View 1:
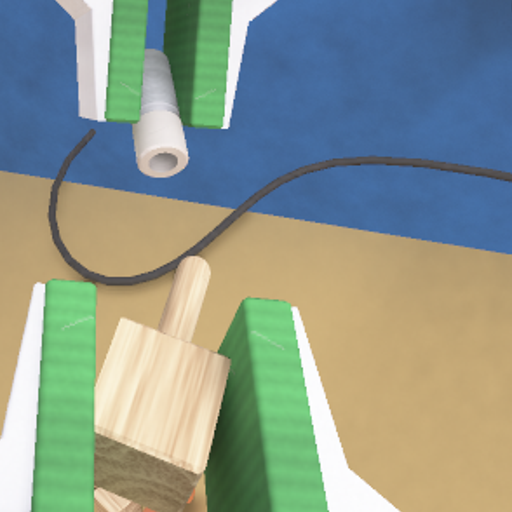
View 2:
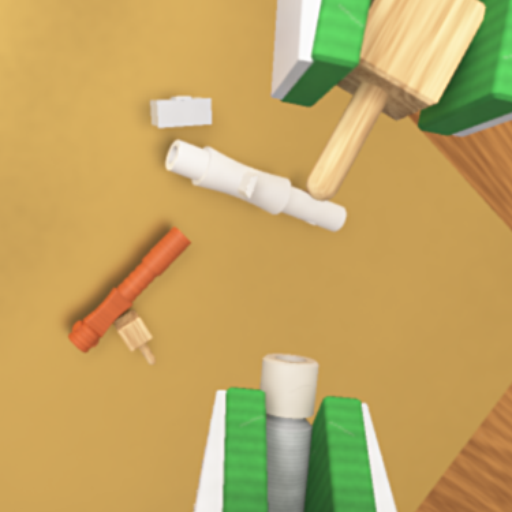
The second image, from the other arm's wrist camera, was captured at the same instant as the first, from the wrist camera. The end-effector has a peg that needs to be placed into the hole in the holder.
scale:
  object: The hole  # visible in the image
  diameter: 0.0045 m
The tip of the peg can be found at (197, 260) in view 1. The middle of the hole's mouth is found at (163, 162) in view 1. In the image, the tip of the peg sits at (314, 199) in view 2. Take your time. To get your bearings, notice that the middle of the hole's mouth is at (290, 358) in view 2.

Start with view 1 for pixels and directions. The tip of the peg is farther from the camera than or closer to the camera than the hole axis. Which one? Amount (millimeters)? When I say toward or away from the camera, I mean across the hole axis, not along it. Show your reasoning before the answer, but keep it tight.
View 1: tip at (197, 260), hole at (163, 162)
View 2: tip at (314, 199), hole at (290, 358)
Let g be the gap along the axis, d the offset away from view 1's camera, and s the offset to the right in view 1
s ≈ 2.1 mm
In view 1 it looks 13.1 mm out along the axis: 0.76 g + 0.65 d - 0.01 s = 13.1
In view 2 it looks 20.8 mm out along the axis: 0.99 g + 0.14 d - 0.08 s = 20.8
Solving: g = 22.0 mm, d = -5.5 mm
=> closer, 5.5 mm

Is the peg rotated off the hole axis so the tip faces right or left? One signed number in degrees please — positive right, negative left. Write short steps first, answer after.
Tip at (197, 260)
20 mm back along its center line: (156, 394)
If it were straight, that would be at (226, 410)
The difference has a component of 66.6 px left
At about 9.05 px/mm, that's 66.6 / 9.05 = 7.4 mm
Its tail end leans asin(7.4 / 20) = 22° that way, so its tip points right
=> 22

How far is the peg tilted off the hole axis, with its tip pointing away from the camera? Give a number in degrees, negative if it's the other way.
9

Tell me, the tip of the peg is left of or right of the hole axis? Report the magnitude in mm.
right, 2.1 mm
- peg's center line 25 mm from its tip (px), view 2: (408, 28)
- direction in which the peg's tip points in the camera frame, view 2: [-0.48, 0.88, 0.02]
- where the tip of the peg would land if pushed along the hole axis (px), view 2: (298, 367)
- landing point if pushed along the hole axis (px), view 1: (172, 135)

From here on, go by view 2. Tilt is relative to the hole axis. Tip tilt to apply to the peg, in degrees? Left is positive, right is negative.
-23°

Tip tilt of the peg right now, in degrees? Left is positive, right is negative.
+23°
